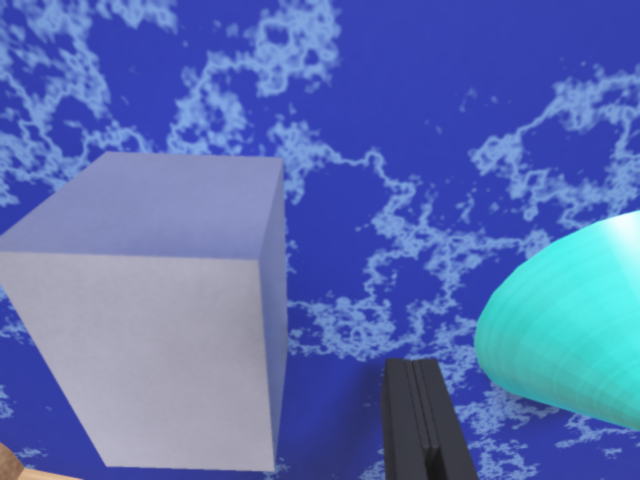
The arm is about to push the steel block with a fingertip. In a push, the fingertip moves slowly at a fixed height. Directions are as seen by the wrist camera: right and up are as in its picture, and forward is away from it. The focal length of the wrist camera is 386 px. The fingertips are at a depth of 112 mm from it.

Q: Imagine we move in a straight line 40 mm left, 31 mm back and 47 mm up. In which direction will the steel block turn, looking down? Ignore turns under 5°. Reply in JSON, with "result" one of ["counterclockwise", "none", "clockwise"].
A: {"result": "counterclockwise"}

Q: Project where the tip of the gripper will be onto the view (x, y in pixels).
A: (247, 211)
